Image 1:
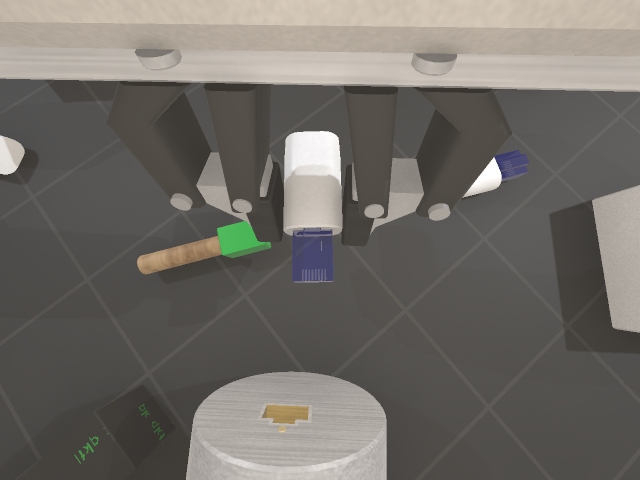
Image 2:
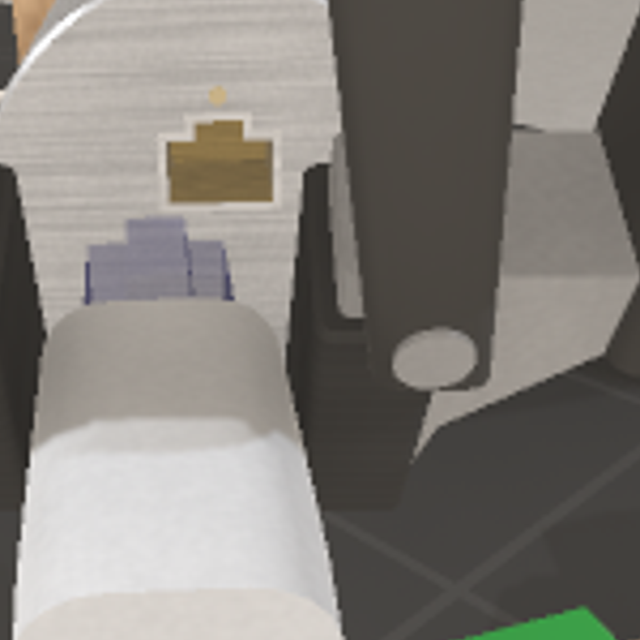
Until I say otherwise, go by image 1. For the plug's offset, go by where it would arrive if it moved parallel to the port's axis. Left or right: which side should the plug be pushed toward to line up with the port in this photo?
left
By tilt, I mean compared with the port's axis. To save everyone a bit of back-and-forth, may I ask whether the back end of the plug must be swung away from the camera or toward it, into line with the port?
Toward
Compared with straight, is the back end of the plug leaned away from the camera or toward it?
Away from the camera
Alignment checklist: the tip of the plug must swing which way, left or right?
left
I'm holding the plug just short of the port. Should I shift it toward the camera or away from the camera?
I should shift it away from the camera.
